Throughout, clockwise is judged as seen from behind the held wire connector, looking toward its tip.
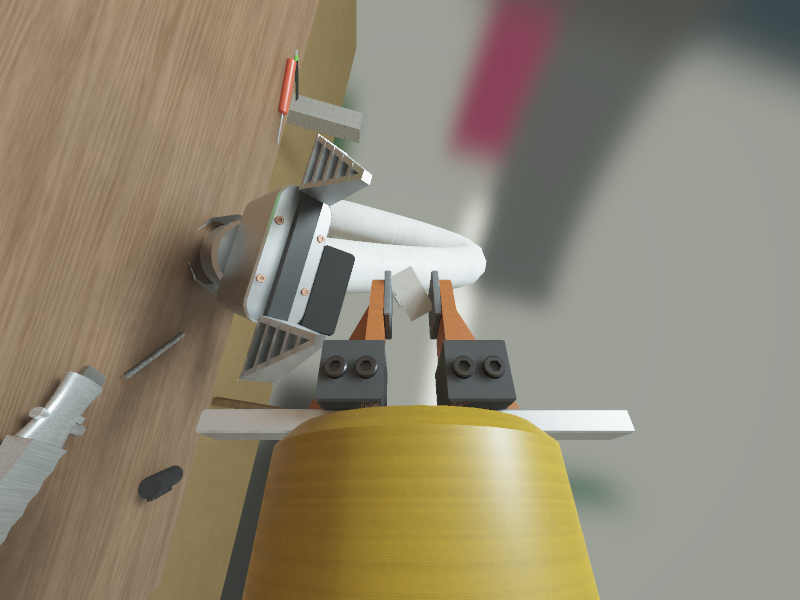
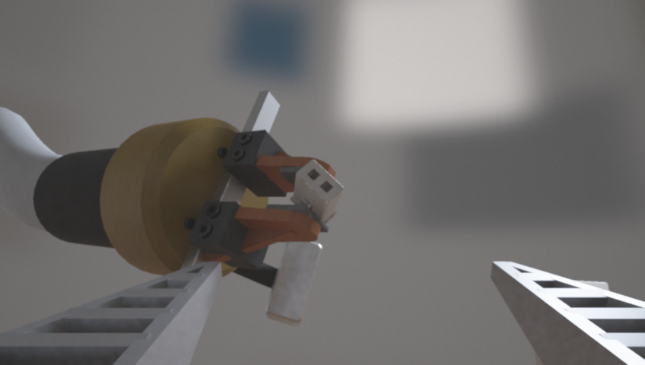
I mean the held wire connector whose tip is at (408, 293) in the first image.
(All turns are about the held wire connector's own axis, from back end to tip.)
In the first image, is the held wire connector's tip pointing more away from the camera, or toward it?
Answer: away
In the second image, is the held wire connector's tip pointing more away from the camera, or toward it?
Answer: toward
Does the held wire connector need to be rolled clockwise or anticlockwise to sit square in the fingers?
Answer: clockwise
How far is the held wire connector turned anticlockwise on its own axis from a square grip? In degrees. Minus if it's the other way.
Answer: 29
